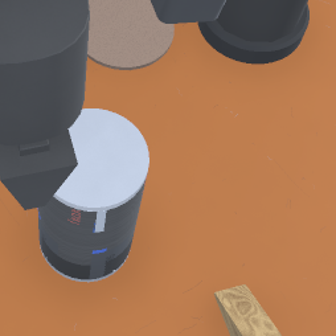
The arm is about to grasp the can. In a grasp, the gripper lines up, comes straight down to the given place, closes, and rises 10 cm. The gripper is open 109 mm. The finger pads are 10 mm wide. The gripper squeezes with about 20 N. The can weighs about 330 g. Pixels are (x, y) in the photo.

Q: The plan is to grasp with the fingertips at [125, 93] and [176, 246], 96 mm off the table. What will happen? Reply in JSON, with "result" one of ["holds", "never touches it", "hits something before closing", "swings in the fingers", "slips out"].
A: {"result": "slips out"}
